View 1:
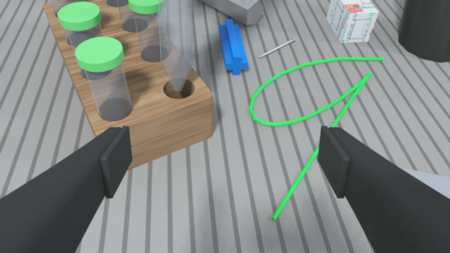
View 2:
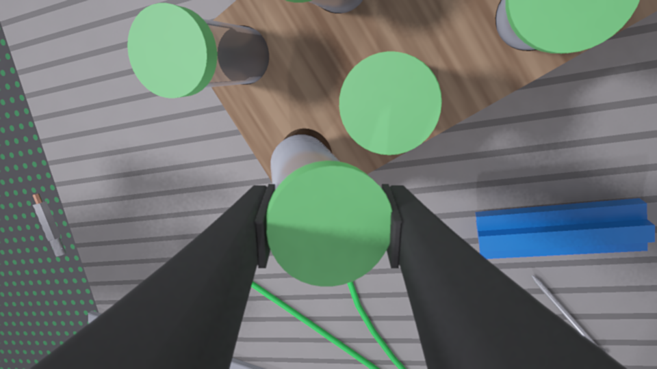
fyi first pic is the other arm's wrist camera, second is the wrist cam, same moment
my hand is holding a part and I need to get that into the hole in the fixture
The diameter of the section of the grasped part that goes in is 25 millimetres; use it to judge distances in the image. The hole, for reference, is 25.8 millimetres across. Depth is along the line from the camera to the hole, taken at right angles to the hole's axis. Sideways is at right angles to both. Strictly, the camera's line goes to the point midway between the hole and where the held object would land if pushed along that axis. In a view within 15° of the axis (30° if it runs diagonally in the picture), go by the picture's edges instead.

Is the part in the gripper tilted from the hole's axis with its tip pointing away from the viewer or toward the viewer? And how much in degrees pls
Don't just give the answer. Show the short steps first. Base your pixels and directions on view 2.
Tip at (296, 155)
50 mm back along its center line: (308, 180)
If it were straight, that would be at (248, 184)
The difference has a component of 47.0 px toward the viewer
At about 2.56 px/mm, that's 47.0 / 2.56 = 18.4 mm
Its rear end leans asin(18.4 / 50) = 22° that way, so its tip points away from the viewer
Answer: 22° away
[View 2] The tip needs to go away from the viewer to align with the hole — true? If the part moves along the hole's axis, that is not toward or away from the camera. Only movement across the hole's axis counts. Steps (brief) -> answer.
View 2: tip at (296, 155), hole at (305, 155)
View 1: tip at (177, 90), hole at (178, 88)
Let g be the gap along the axis, d the offset away from view 2's camera, and s the offset downward in view 2
s ≈ -2.3 mm
In view 2 it looks 3.5 mm out along the axis: 0.38 g + 0.93 d + 0.01 s = 3.5
In view 1 it looks -1.5 mm out along the axis: 0.75 g - 0.62 d + 0.23 s = -1.5
Solving: g = 1.4 mm, d = 3.2 mm
Answer: no
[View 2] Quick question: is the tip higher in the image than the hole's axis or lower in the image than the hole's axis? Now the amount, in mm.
2.3 mm higher
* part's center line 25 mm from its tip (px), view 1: (176, 59)
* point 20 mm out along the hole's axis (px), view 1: (177, 69)
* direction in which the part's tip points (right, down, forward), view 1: [-0.02, 0.92, 0.39]
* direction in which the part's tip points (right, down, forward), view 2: [-0.16, -0.24, 0.96]
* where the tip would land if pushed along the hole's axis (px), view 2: (297, 155)
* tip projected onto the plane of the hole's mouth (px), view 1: (178, 91)
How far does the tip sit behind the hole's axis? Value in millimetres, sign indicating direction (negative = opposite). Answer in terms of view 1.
-3.9
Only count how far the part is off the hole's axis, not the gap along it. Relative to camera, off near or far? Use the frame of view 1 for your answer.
Near
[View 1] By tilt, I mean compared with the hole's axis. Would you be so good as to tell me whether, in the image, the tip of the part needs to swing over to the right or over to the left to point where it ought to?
It needs to swing 3° over to the right.
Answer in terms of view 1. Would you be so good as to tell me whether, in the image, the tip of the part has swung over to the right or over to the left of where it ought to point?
It has swung 3° over to the left.
